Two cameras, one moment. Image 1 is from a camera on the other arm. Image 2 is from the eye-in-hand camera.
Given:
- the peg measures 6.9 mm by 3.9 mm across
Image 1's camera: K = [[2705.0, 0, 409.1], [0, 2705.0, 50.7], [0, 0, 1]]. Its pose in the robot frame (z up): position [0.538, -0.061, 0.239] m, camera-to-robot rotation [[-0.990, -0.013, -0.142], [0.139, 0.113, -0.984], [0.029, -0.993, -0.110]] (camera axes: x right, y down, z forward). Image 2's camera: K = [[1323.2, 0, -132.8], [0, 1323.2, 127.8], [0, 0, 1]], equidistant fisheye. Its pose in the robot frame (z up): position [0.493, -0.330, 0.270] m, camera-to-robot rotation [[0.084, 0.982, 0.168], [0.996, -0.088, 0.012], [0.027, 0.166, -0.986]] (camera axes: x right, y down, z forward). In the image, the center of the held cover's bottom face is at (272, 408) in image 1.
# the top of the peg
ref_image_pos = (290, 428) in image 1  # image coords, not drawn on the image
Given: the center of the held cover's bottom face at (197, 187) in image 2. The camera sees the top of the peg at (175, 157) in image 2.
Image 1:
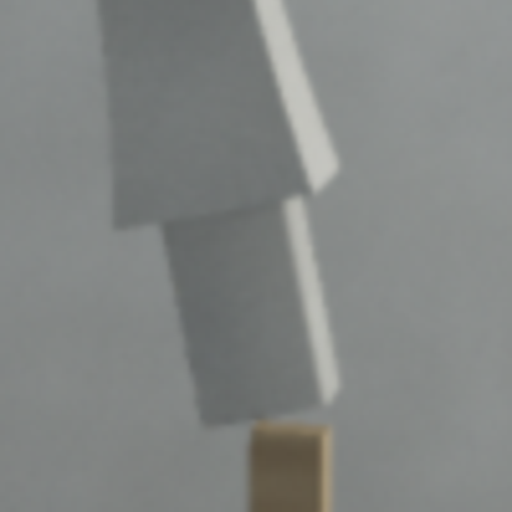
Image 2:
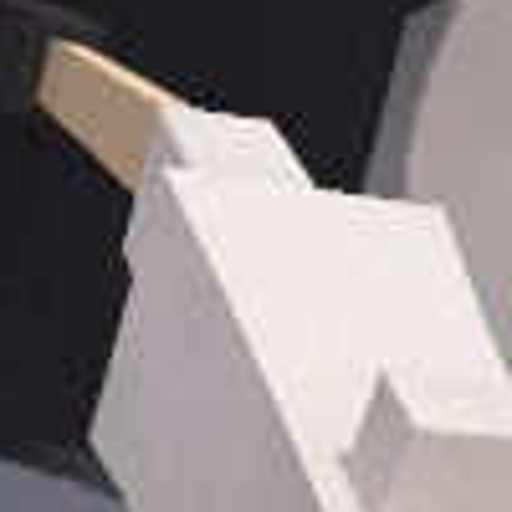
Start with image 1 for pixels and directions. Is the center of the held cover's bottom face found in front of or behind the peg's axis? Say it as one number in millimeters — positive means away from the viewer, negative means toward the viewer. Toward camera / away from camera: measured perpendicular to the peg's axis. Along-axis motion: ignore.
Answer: -1
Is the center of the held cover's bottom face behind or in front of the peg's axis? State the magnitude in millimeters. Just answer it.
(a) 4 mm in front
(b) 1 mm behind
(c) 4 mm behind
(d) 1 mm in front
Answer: d
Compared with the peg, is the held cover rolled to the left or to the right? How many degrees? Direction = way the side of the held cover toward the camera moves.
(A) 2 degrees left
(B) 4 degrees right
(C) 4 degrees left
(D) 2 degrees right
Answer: B
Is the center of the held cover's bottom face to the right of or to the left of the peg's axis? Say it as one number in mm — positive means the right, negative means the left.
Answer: -2
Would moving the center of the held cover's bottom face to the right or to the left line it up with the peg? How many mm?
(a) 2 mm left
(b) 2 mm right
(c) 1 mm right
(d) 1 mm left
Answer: b
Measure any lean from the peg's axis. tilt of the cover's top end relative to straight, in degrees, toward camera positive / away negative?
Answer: -2°
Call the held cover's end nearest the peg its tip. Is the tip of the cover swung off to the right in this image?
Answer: Yes.
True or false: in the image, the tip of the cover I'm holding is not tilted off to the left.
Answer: True
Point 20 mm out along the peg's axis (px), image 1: (296, 215)
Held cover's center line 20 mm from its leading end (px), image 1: (229, 197)
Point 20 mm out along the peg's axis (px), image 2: (258, 221)
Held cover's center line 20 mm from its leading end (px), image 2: (265, 328)
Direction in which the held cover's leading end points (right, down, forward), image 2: [0.02, -0.38, 0.93]
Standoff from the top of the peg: 2 mm
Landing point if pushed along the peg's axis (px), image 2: (189, 181)
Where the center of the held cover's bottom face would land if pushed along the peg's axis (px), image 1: (271, 431)
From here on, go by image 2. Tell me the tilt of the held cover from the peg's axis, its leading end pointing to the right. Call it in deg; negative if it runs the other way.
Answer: 3
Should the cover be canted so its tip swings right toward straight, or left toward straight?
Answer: Left
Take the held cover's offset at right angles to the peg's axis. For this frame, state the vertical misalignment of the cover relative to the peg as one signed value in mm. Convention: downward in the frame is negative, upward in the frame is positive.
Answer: -2 mm
